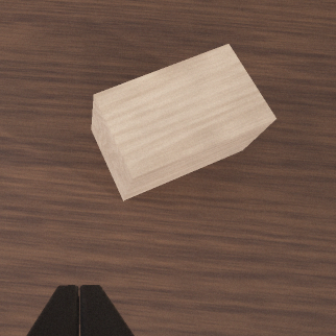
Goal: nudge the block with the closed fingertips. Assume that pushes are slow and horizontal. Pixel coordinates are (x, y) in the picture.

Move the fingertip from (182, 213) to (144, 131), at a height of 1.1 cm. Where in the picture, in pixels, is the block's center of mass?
(174, 124)

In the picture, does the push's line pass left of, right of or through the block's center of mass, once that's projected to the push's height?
Left of it

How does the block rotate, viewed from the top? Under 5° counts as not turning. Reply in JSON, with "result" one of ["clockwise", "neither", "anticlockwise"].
{"result": "clockwise"}
